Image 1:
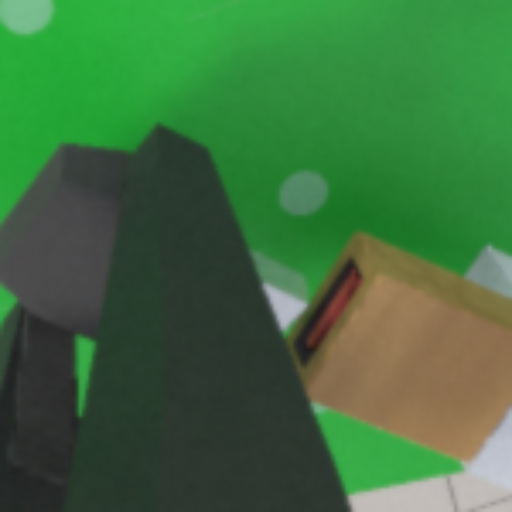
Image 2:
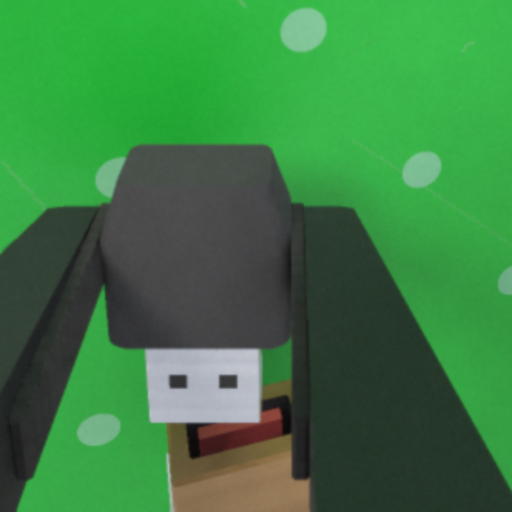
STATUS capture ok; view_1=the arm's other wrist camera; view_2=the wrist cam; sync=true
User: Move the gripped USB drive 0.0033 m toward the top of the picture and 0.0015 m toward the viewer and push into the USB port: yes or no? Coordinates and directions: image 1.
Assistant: No. Swing the gripped USB drive's tail end 3° toward the bottom of the picture and 2° toward the viewer, pivoting on its tip. Turn it 14° anticlockwise, as seen from its tail end. Then make that move, and push it straight in.
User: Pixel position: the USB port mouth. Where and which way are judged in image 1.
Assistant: [327, 312]
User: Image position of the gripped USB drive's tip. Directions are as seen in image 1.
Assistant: [275, 325]
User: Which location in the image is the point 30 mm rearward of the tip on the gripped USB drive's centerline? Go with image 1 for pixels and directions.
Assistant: [29, 209]
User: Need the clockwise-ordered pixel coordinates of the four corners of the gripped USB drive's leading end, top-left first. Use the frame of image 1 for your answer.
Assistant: [306, 275], [309, 305], [245, 374], [243, 343]
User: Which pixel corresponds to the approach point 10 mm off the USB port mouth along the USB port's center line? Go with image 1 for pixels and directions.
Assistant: [248, 279]
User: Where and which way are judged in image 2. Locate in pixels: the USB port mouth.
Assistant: [241, 425]
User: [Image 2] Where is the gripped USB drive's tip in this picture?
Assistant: [207, 405]
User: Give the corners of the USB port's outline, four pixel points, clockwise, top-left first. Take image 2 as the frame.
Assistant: [185, 419], [288, 393], [298, 432], [189, 460]
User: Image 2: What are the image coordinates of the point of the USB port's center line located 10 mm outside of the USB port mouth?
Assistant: [238, 359]
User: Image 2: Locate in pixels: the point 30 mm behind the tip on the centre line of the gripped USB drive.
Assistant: [197, 166]
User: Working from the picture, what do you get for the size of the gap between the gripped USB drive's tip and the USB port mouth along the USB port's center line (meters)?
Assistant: 0.0044 m
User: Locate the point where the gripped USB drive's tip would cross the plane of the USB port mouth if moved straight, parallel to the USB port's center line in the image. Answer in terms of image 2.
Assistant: [209, 433]
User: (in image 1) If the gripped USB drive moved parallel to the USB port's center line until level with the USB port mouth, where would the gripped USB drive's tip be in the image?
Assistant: [309, 339]
